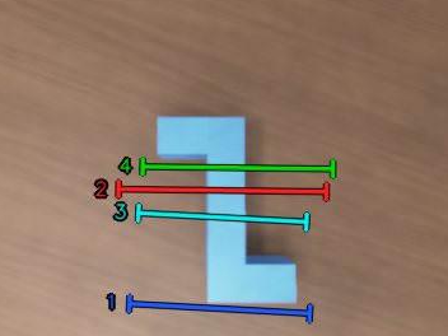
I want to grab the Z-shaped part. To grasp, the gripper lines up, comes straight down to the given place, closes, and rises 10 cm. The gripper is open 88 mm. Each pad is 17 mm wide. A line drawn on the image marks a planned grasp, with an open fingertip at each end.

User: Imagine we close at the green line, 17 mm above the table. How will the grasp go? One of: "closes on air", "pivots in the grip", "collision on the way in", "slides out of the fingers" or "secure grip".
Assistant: secure grip
